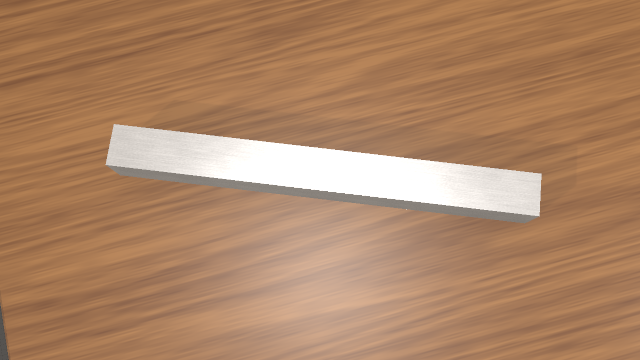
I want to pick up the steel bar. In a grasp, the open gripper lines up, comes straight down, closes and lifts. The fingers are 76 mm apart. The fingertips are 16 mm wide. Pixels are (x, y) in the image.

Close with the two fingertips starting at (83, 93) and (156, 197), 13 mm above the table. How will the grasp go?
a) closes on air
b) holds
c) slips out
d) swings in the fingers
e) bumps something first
c
